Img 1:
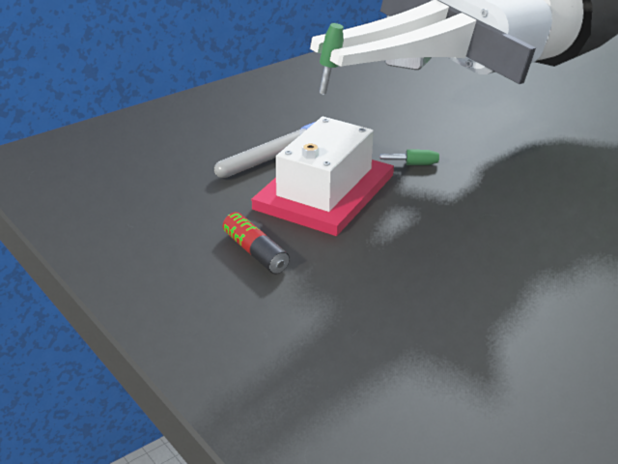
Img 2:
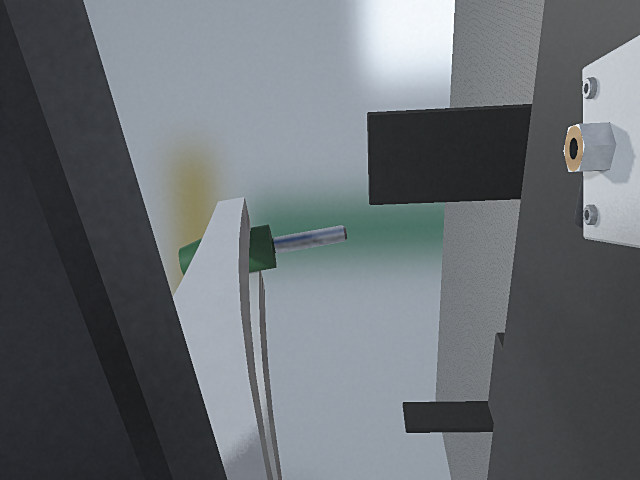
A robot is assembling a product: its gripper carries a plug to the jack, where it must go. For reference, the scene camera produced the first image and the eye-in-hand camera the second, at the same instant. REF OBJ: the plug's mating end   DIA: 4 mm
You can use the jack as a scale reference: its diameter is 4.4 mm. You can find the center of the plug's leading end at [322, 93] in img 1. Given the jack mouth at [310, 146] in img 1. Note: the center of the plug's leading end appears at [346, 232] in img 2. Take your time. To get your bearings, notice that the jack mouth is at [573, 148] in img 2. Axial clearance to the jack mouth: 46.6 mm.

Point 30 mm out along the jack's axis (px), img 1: [311, 101]
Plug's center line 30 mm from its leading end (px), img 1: [333, 42]
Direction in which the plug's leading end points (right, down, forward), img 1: [-0.18, 0.82, 0.54]
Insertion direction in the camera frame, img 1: [-0.01, 0.82, 0.57]
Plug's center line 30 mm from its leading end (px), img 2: [222, 255]
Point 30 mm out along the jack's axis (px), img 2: [422, 155]
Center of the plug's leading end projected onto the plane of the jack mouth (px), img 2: [544, 225]
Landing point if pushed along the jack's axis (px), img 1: [321, 166]
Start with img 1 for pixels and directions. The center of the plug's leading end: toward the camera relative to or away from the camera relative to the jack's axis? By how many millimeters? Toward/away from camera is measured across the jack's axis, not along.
Toward, 22.7 mm
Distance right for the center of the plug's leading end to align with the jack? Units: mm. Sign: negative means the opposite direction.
-6.4
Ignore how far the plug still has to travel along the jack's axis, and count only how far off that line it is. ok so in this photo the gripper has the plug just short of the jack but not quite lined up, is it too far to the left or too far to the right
too far to the right
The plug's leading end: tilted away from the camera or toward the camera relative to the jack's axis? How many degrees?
Toward, 2°
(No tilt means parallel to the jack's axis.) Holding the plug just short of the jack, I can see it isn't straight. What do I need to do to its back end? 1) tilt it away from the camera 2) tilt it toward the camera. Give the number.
2
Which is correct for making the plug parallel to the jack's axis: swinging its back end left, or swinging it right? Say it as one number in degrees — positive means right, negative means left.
-10
